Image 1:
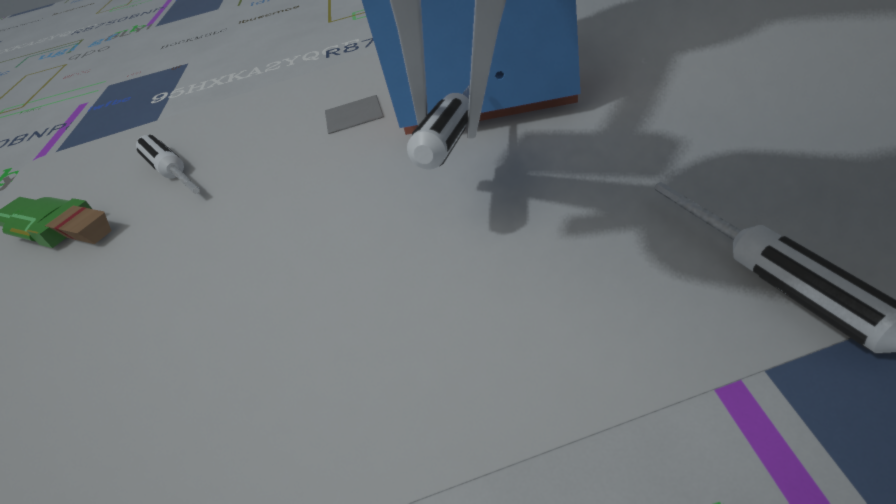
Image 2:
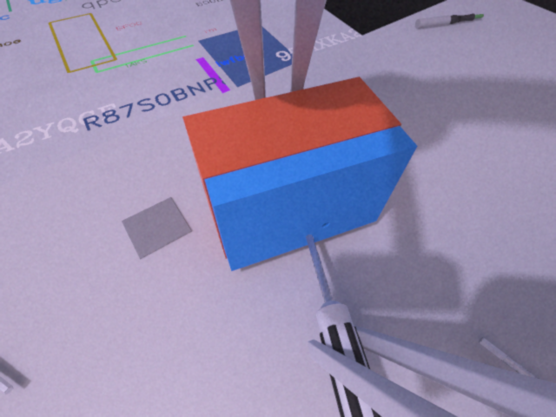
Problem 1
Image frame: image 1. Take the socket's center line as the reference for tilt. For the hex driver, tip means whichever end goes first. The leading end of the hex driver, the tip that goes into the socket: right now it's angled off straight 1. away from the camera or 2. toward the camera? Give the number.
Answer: 1
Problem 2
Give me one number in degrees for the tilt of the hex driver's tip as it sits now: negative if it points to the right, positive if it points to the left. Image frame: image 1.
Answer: -12°
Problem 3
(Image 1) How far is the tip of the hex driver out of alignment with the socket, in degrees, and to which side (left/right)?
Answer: 12 degrees, right
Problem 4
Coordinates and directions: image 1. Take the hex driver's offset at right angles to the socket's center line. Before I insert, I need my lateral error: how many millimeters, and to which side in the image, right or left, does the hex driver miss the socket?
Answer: 9.5 mm, left
